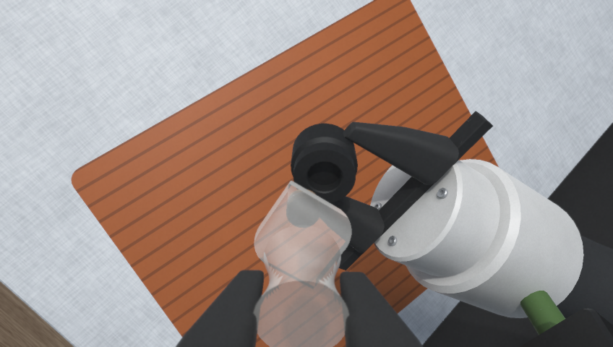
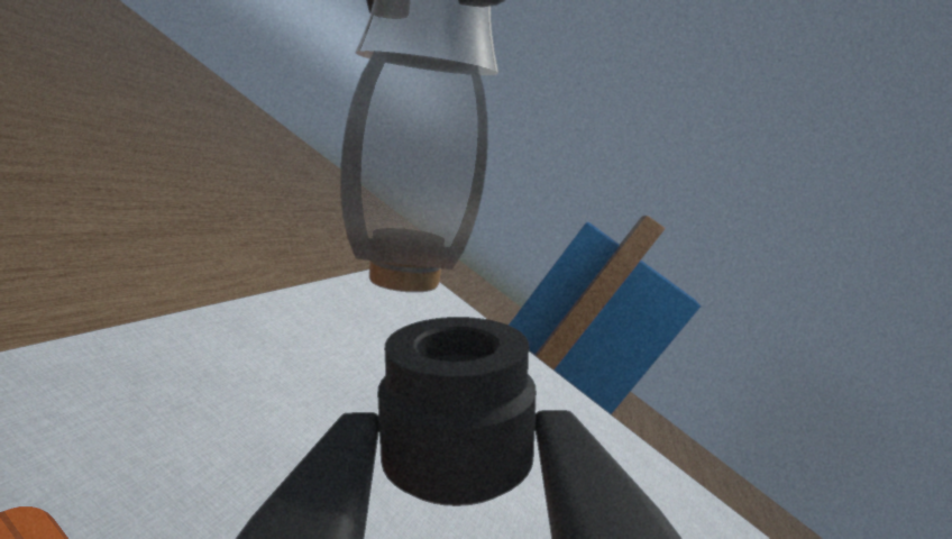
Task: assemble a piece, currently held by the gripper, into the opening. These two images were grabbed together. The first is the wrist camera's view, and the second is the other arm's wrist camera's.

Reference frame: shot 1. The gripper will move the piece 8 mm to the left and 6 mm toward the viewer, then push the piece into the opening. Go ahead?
No. That move goes the wrong way. Tilt the piece's back end 8° away from the viewer, pivoting on its leading end. Move the piece 8 mm to the right and 6 mm toward the viewer. Then guide it straight in.
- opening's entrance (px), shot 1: [324, 177]
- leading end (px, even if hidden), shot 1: [303, 202]
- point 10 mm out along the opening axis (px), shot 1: [324, 191]
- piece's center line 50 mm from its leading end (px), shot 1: [301, 288]
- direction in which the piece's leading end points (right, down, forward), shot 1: [0.01, -0.38, 0.93]
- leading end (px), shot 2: [403, 282]
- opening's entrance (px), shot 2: [456, 342]
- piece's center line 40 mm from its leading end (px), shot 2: [429, 42]
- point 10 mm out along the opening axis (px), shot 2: [456, 288]
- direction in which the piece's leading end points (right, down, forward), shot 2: [-0.13, 0.97, 0.22]
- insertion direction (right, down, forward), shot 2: [0.00, 0.96, 0.29]
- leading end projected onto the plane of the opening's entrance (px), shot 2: [405, 334]
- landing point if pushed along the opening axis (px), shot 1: [303, 188]

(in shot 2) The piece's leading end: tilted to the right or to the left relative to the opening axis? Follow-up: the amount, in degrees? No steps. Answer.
left, 8°
